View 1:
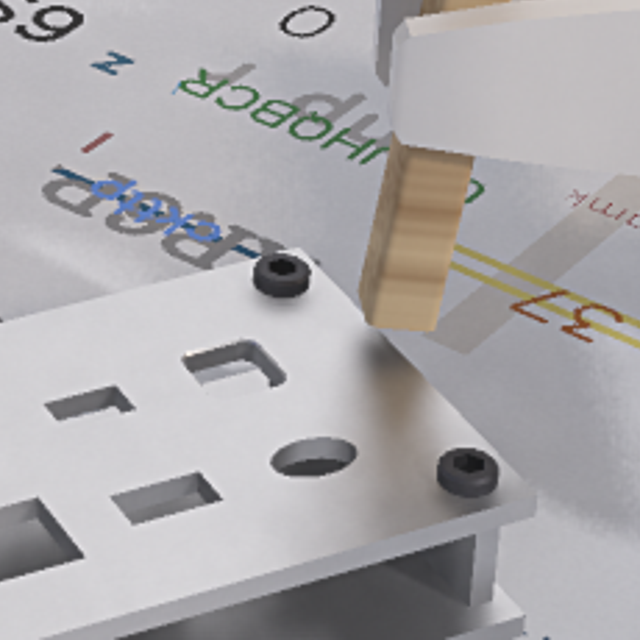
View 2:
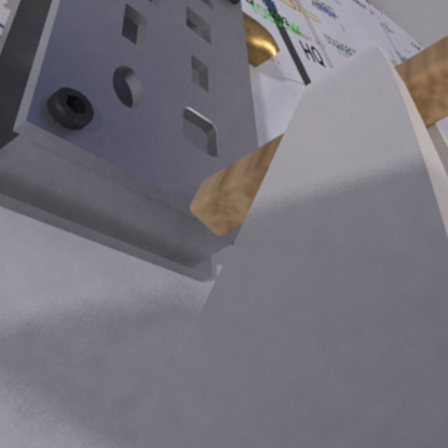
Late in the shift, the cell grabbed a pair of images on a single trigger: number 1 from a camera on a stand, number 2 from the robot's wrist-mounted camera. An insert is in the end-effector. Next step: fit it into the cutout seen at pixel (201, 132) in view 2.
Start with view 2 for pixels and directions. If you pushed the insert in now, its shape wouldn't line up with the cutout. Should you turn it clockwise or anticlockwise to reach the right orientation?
Turn it anticlockwise.

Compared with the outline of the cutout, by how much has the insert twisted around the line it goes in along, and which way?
Clockwise, 22°.

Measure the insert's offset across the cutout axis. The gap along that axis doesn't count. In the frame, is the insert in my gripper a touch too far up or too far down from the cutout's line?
down

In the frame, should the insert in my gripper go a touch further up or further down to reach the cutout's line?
up

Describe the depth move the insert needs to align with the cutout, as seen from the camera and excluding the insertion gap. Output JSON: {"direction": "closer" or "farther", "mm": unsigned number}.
{"direction": "farther", "mm": 15.7}

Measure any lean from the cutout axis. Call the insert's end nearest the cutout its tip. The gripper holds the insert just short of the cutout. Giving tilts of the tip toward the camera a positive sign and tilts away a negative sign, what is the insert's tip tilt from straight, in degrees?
-7°

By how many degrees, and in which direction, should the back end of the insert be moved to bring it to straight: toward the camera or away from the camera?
7°, away from the camera

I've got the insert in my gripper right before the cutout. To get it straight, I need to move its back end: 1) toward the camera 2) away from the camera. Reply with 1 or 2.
2

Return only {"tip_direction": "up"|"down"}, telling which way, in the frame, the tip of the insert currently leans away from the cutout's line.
{"tip_direction": "up"}

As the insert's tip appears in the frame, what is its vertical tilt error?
Tip tilted up
